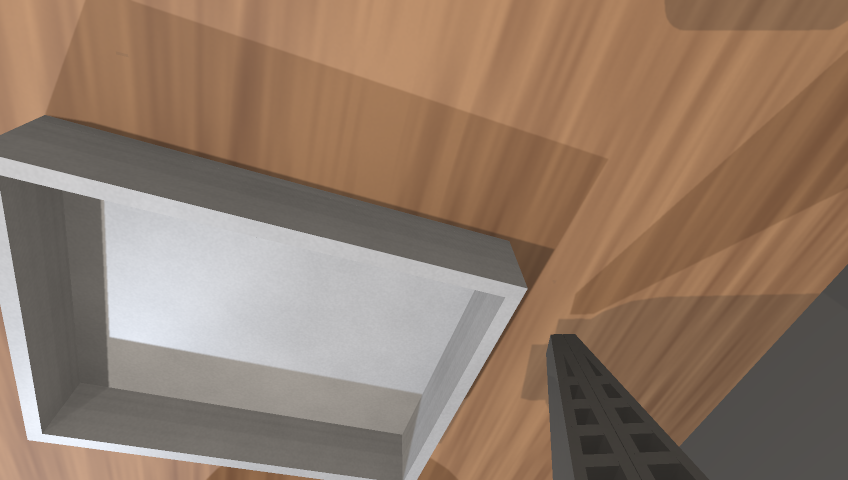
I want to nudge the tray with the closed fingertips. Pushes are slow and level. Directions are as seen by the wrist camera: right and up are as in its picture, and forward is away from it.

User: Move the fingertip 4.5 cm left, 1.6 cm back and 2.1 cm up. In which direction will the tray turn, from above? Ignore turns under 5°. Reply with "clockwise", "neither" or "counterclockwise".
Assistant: counterclockwise

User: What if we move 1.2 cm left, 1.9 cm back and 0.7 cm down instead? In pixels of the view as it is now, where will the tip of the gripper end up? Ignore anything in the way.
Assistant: [534, 388]
